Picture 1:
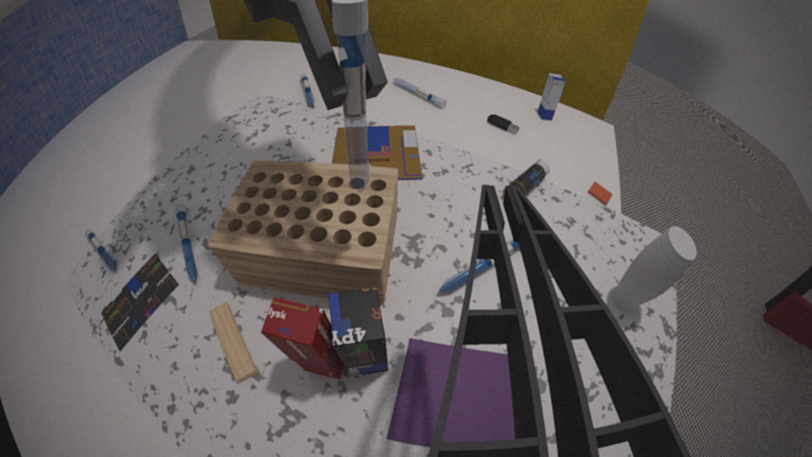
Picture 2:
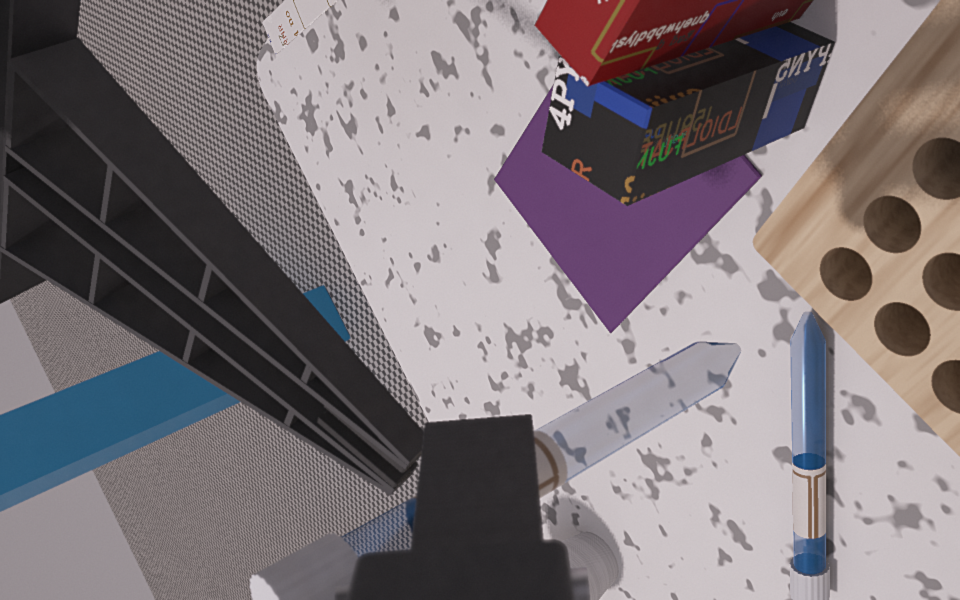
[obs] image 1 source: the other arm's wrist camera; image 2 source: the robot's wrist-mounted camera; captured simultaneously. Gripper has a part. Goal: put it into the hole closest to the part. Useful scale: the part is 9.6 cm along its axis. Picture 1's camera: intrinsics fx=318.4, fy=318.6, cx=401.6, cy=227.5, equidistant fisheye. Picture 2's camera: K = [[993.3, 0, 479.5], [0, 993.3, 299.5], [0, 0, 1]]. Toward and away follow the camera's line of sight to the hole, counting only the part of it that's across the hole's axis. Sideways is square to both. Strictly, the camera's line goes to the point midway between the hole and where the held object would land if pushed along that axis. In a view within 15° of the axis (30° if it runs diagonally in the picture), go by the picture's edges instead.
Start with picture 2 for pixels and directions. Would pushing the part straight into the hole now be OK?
Not yet. Shift the part 1 mm up in the image and 1 mm away from the camera. Then guide it straight in.
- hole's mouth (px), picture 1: [366, 239]
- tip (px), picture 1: [360, 190]
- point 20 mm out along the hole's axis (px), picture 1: [364, 218]
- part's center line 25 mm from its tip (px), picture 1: [357, 154]
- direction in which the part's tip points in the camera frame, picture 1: [-0.05, 0.58, 0.82]
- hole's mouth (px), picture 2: [845, 274]
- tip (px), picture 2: [735, 349]
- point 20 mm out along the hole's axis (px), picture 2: [792, 307]
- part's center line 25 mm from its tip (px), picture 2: [643, 402]
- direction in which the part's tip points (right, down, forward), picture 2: [0.77, -0.33, 0.55]
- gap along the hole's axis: 41 mm
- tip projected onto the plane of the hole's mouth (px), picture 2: [852, 275]
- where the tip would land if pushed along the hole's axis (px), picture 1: [365, 237]
